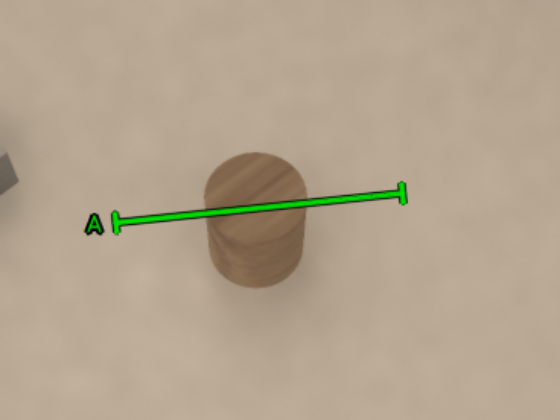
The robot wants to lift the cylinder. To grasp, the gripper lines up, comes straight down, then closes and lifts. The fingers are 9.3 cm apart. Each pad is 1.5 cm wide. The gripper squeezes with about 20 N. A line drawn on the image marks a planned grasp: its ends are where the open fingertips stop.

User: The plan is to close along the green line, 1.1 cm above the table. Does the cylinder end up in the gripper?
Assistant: Yes
